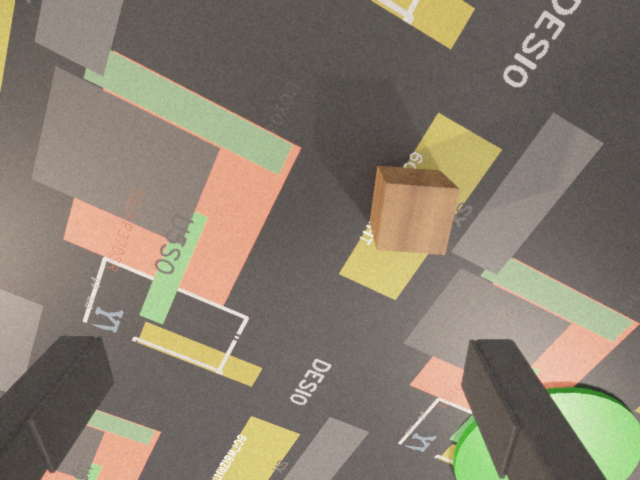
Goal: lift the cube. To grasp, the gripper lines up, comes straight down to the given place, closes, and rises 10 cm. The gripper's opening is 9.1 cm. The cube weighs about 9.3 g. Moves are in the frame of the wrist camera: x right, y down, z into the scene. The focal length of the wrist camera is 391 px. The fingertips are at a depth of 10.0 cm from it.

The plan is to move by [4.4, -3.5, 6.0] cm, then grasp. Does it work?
Yes

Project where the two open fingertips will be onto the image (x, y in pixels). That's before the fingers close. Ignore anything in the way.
[295, 229] and [518, 230]
